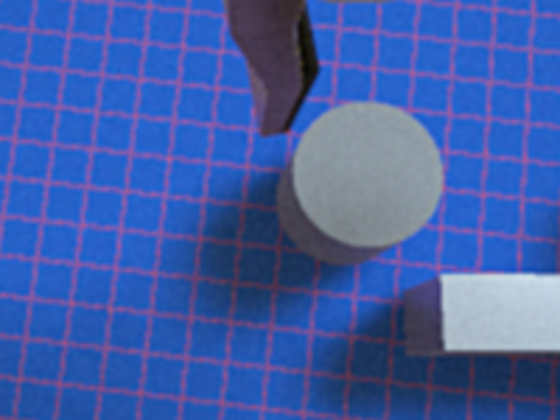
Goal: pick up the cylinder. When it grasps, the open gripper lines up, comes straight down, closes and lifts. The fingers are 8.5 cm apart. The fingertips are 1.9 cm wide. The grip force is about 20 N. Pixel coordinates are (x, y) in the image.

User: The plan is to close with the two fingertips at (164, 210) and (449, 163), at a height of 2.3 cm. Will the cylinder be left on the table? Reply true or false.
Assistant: false
